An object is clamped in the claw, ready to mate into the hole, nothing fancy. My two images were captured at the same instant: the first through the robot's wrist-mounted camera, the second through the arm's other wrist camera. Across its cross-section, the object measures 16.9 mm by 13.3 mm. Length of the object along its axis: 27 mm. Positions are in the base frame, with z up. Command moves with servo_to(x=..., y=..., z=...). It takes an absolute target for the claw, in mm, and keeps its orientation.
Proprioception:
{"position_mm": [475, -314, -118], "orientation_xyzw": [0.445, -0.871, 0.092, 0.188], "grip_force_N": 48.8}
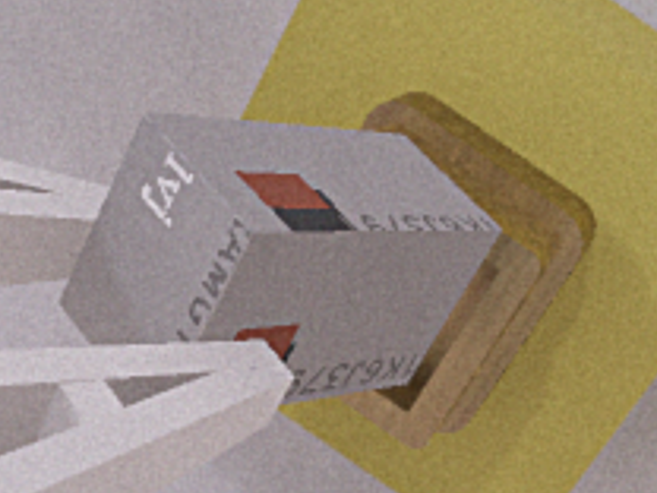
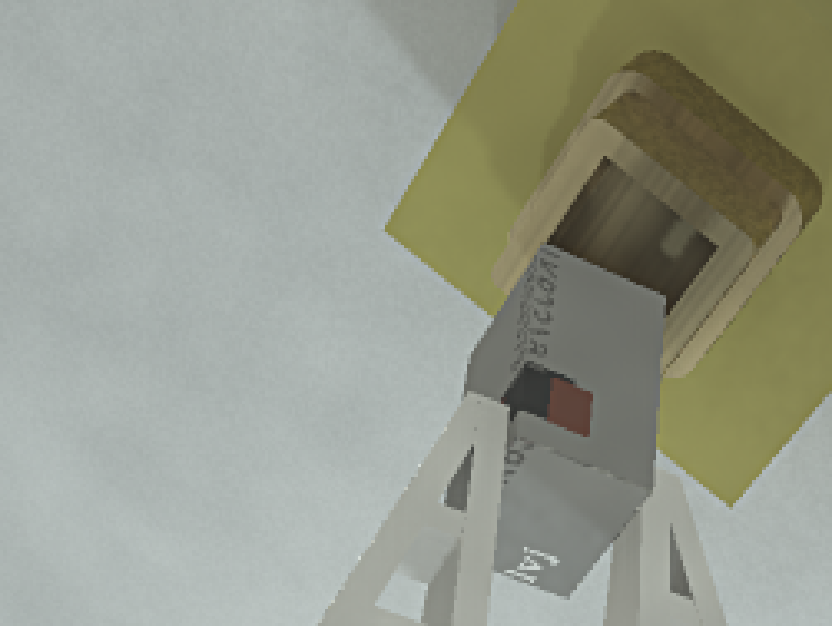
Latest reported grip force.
48.8 N

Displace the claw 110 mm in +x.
servo_to(x=585, y=-314, z=-118)

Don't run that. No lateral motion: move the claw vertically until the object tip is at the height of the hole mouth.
servo_to(x=475, y=-314, z=-123)
